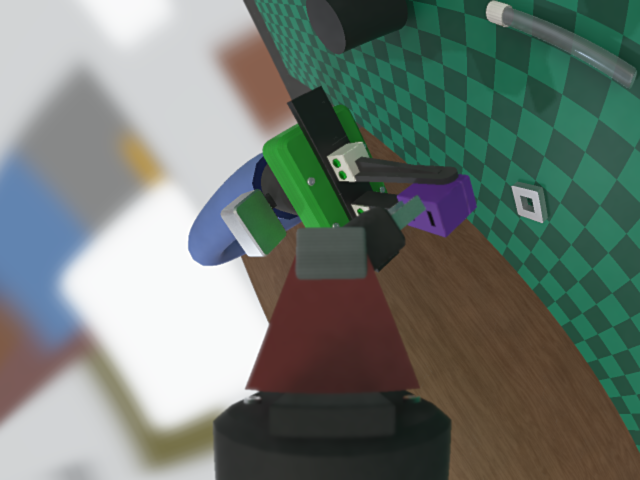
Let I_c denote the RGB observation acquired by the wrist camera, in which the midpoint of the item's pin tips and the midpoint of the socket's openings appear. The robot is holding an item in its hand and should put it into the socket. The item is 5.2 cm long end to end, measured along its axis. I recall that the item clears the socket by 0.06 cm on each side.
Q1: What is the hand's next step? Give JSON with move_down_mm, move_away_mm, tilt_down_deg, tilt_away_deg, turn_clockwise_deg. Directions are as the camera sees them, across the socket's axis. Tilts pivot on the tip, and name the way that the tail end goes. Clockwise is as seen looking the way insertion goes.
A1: {"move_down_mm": 5.5, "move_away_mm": 6.2, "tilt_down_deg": 0, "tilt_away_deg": -1, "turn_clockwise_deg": 21}
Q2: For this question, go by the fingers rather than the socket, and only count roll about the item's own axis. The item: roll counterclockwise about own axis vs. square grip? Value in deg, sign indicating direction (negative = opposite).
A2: -24
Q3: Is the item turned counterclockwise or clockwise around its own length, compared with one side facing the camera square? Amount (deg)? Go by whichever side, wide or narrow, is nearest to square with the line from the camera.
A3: clockwise, 11 deg
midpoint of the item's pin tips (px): (413, 204)
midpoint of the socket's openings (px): (420, 215)
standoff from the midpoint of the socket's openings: 3 mm
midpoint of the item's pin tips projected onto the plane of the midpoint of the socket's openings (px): (418, 200)
